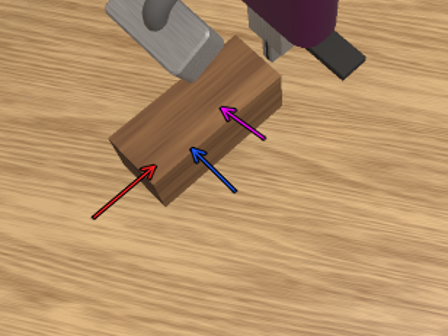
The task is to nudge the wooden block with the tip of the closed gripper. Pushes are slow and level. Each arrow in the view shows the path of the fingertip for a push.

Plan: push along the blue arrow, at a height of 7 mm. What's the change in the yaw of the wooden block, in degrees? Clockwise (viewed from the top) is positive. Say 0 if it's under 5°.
8
